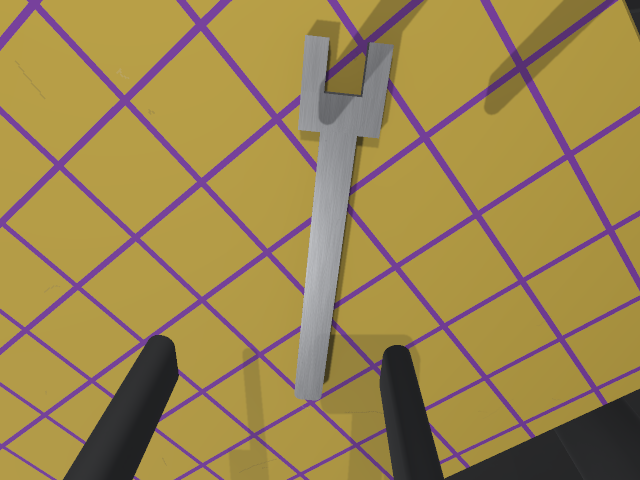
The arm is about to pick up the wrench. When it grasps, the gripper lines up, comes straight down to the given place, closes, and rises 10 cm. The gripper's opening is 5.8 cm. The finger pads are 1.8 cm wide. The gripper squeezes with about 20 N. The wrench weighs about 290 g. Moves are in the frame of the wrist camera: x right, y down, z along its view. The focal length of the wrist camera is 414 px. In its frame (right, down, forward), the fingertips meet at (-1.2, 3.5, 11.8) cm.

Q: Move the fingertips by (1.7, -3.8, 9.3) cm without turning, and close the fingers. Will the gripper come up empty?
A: No
